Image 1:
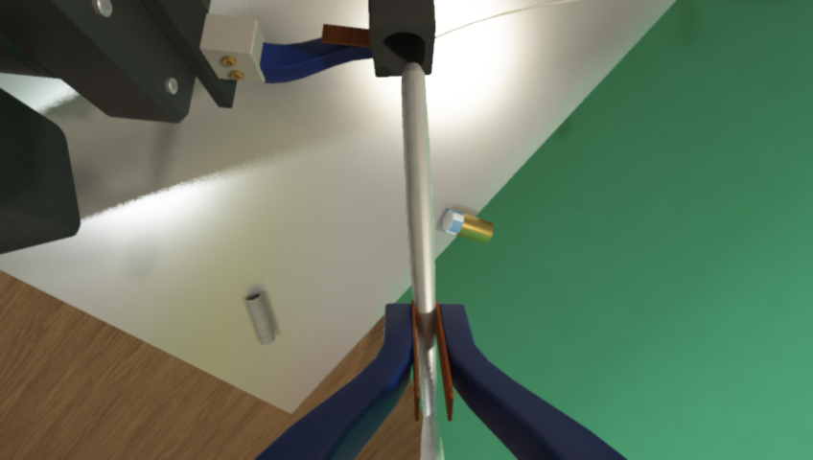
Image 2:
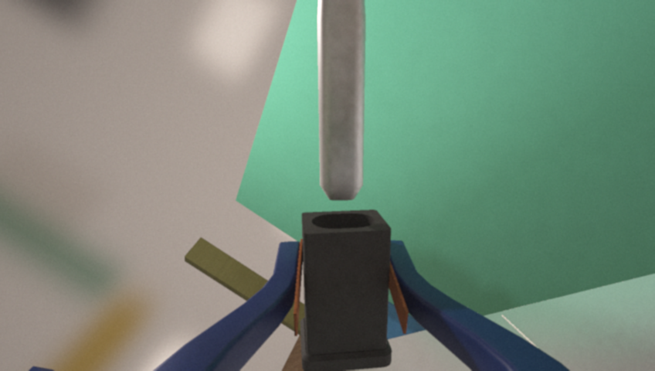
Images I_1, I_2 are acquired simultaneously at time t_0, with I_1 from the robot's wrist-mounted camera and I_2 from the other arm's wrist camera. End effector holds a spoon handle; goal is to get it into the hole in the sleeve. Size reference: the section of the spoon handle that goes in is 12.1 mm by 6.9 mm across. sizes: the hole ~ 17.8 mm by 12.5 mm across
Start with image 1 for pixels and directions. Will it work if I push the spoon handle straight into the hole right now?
No. Move the spoon handle 2.3 mm left. Then slide it straight in.

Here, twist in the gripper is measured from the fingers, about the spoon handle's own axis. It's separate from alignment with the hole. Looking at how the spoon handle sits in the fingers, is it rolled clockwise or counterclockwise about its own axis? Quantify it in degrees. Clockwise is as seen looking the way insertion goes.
0 degrees
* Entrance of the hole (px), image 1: [403, 53]
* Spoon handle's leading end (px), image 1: [412, 70]
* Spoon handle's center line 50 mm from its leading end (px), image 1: [421, 243]
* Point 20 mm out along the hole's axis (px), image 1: [406, 117]
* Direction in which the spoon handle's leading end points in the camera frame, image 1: [-0.04, -0.98, 0.21]
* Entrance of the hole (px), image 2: [343, 220]
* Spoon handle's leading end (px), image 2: [341, 198]
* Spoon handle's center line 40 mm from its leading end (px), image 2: [341, 46]
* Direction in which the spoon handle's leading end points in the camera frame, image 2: [0.01, 0.97, 0.25]
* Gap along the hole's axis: 5.7 mm
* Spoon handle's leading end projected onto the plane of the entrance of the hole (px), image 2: [341, 217]
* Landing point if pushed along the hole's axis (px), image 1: [411, 52]
